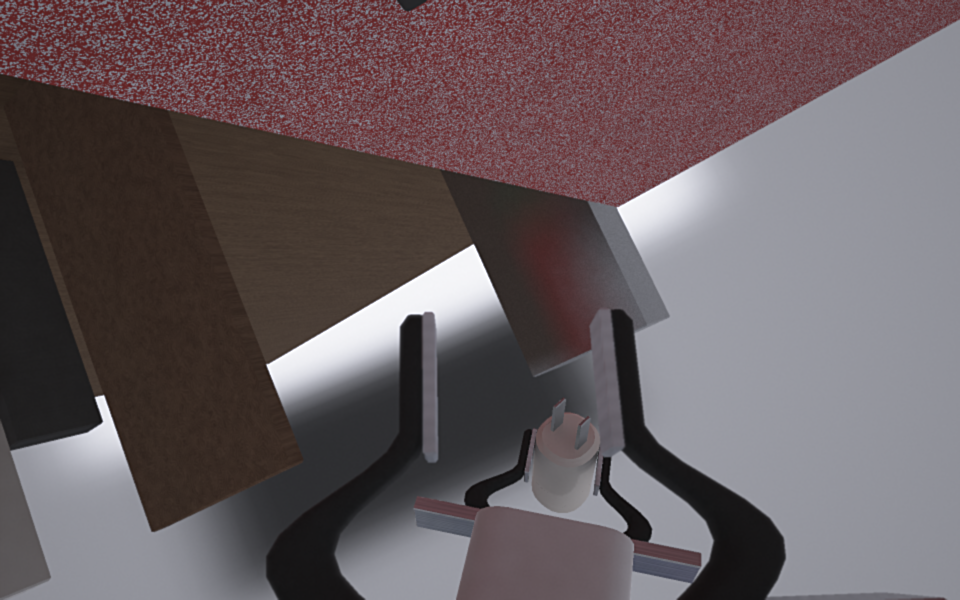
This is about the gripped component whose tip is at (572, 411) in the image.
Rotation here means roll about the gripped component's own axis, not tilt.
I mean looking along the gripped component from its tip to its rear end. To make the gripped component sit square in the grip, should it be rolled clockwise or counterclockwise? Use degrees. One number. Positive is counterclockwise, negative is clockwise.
32
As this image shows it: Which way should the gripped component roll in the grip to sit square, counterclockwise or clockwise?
Counterclockwise
